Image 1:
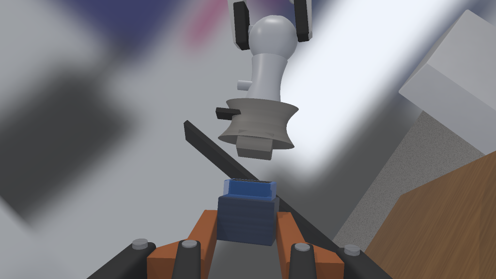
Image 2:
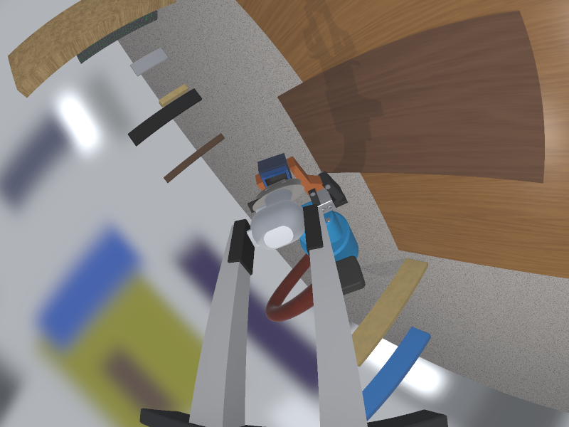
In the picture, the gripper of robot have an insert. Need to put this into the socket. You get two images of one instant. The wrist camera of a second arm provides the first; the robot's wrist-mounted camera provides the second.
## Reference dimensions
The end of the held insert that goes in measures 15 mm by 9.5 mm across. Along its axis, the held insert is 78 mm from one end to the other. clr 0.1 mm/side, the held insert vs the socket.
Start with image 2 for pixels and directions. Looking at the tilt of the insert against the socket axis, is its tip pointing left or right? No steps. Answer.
Right
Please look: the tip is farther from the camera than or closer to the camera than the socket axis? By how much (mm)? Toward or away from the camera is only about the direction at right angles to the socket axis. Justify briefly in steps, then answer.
Image 2: tip at (278, 188), socket at (277, 181)
Image 1: tip at (253, 154), socket at (251, 180)
Let g be the gap along the axis, d the offset away from image 2's camera, and s the offset to the right in image 2
s ≈ -0.4 mm
In image 2 it looks 5.0 mm out along the axis: 0.58 g + 0.81 d = 5.0
In image 1 it looks 11.4 mm out along the axis: 1.0 g - 0.06 d - 0.02 s = 11.4
Solving: g = 11.3 mm, d = -1.9 mm
=> Closer, 1.9 mm
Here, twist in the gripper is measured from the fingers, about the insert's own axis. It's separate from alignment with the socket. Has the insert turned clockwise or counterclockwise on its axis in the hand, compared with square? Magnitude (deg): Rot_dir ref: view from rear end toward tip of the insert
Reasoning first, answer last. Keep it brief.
Across its tip, its midline runs from (268, 192) to (287, 184)
Square in the fingers, that would run from (268, 191) to (287, 186)
So it's rolled about 9° counterclockwise
=> Counterclockwise, 9°
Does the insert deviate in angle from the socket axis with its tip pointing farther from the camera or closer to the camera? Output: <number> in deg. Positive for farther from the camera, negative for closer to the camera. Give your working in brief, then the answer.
Tip at (278, 188)
50 mm back along its center line: (278, 212)
If it were straight, that would be at (289, 243)
The difference has a component of 26.4 px closer to the camera
At about 1.3 px/mm, that's 26.4 / 1.3 = 20.3 mm
Its rear end leans asin(20.3 / 50) = 24° that way, so its tip points farther from the camera
=> 24
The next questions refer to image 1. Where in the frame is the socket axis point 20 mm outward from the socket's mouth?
(254, 133)
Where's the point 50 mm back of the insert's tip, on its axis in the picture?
(269, 63)
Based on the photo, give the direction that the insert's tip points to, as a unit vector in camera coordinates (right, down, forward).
[-0.16, 0.88, -0.44]
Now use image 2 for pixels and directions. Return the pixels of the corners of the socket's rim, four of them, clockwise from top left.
(265, 180), (285, 173), (288, 183), (269, 189)
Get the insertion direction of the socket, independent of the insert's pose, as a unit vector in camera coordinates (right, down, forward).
[-0.14, -0.68, 0.72]
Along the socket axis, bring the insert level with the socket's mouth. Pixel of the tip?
(276, 179)
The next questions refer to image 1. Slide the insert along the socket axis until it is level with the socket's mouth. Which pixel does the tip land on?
(251, 180)
